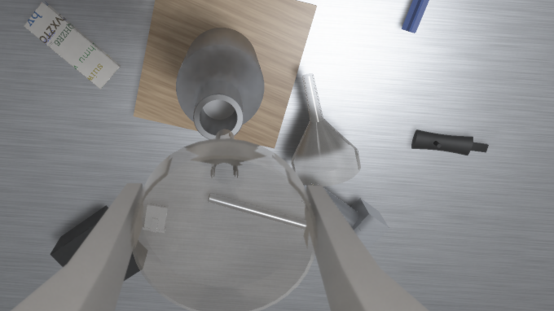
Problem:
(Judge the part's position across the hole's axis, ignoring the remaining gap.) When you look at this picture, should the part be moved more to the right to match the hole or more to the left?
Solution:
left

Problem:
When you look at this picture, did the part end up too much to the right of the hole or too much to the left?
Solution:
right

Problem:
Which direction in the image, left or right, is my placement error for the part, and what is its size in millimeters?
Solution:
Right, 2.8 mm
